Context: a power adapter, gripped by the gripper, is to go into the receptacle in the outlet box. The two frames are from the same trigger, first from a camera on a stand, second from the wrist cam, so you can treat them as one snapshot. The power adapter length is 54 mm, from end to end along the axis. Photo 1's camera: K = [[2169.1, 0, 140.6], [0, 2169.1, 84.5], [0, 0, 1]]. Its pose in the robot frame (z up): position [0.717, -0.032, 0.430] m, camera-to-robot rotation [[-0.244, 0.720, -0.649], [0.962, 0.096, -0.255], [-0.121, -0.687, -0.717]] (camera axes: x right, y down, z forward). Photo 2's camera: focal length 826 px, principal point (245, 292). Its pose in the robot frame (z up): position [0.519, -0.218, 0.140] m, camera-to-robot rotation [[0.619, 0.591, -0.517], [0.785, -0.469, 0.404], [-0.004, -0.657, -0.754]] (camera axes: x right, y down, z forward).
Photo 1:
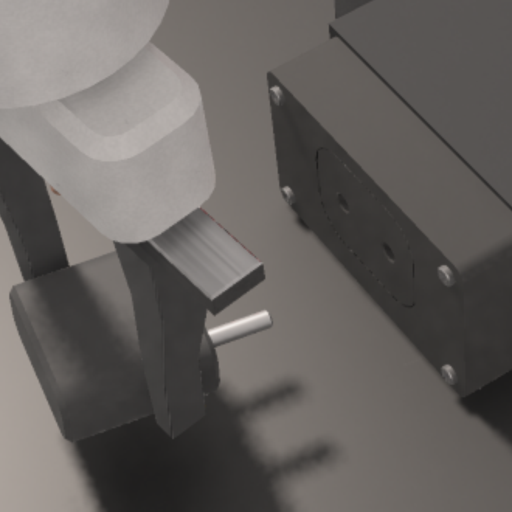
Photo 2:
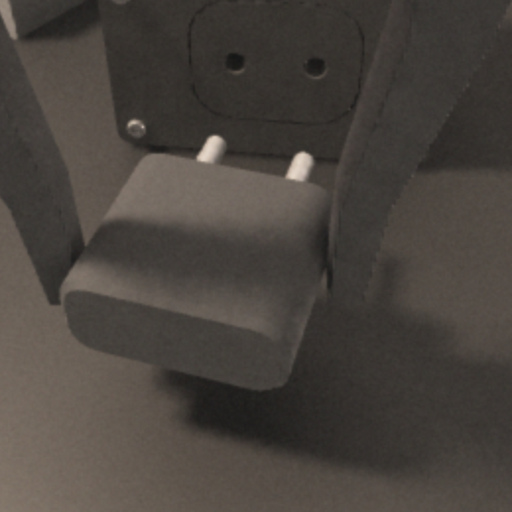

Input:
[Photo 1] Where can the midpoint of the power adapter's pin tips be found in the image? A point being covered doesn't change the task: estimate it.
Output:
(254, 288)
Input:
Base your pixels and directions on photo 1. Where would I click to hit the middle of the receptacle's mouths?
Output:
(365, 227)
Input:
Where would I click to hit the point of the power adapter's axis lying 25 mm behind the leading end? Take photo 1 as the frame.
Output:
(155, 323)
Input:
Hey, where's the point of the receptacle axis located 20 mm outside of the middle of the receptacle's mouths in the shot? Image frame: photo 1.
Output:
(295, 265)
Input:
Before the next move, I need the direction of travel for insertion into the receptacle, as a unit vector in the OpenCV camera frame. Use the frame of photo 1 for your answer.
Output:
[0.85, -0.44, 0.28]
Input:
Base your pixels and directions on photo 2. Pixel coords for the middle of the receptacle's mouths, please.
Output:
(274, 65)
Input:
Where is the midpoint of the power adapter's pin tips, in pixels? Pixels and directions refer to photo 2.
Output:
(260, 151)
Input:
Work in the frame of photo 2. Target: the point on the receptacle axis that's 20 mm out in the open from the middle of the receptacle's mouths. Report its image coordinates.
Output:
(265, 118)
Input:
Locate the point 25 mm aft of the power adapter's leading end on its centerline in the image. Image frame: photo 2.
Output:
(224, 228)
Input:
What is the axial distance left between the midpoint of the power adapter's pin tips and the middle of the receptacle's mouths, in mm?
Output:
31.5 mm
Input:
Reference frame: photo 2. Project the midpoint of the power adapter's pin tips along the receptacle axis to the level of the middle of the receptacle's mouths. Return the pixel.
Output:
(275, 66)
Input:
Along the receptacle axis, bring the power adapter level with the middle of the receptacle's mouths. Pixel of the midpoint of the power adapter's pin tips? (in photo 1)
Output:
(365, 227)
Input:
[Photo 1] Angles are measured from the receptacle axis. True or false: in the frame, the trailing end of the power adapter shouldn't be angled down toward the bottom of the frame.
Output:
False
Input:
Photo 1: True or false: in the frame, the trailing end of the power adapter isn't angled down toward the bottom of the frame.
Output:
True
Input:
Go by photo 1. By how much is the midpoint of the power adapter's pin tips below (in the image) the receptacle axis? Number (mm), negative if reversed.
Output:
0.1
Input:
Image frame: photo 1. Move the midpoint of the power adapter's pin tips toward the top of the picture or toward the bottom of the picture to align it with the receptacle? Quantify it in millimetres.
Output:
up, 0.1 mm
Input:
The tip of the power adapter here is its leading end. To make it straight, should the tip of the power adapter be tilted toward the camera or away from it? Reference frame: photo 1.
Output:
The tip should be tilted 4° away from the camera.
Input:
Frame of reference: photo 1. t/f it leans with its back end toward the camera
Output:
false
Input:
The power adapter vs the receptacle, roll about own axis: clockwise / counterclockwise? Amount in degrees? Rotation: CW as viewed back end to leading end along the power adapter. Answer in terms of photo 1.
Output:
0°
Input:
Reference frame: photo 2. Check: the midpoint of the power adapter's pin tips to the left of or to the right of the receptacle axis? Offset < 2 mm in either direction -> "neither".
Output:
neither
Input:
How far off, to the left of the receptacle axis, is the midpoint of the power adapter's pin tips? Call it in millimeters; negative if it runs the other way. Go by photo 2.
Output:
-0.1
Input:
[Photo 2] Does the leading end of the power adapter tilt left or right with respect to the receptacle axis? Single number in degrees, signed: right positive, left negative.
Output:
10
